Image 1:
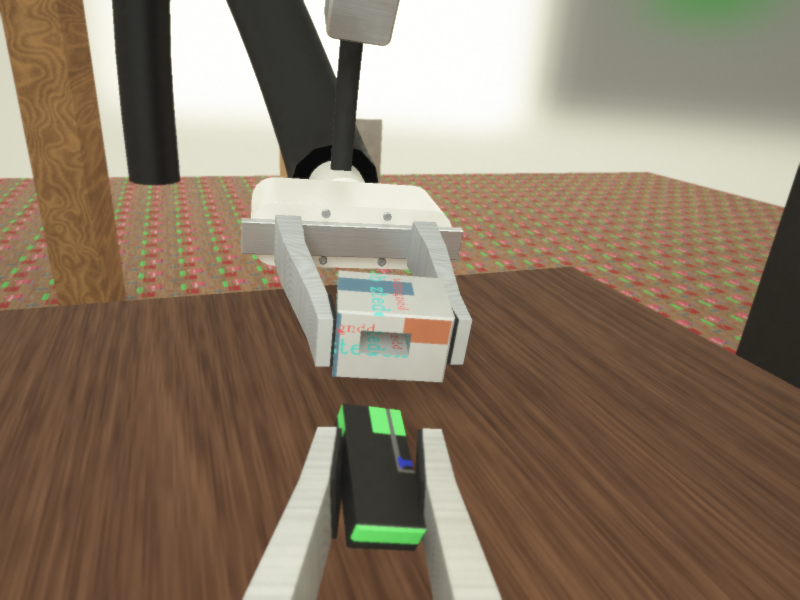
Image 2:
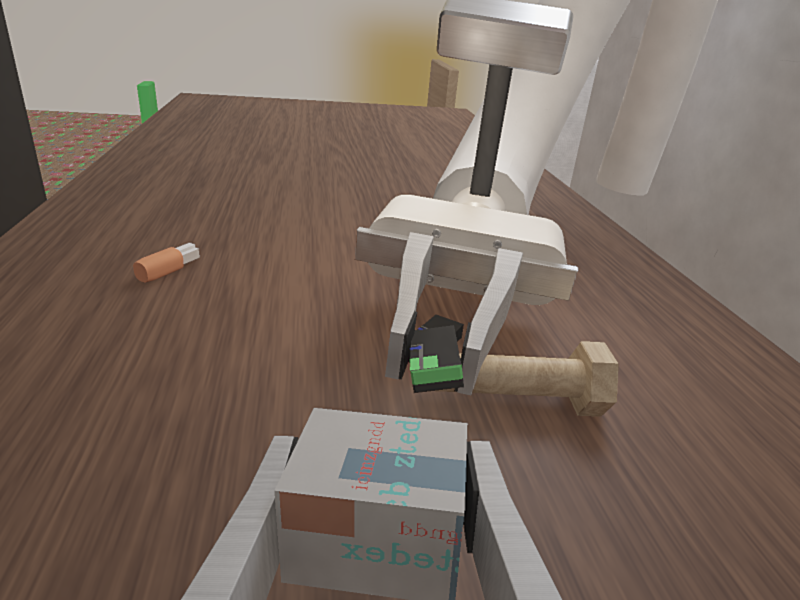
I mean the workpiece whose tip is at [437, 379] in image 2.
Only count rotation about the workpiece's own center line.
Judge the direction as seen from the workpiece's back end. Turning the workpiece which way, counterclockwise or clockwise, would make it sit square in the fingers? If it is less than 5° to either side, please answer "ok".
Counterclockwise
